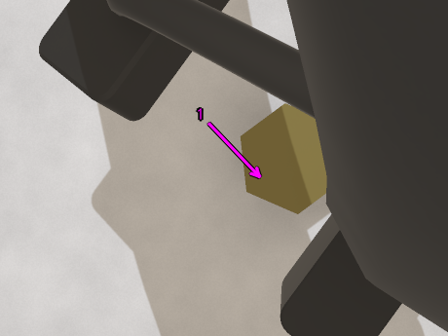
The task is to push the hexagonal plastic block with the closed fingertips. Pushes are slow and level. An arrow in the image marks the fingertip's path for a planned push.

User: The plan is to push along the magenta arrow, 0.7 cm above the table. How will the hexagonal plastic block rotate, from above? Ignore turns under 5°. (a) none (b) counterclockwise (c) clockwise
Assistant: b
